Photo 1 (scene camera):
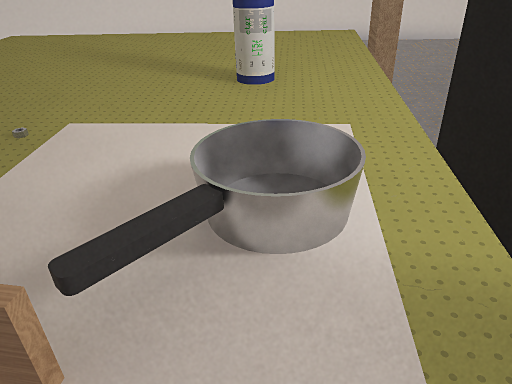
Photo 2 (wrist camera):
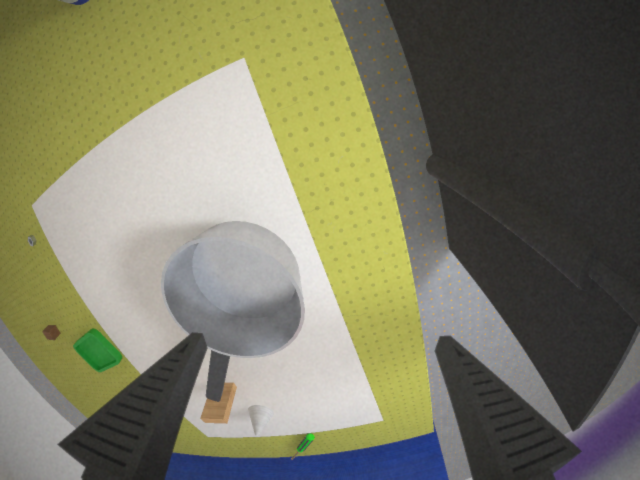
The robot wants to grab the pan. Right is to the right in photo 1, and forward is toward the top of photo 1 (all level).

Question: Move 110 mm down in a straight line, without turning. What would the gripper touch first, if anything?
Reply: Nothing
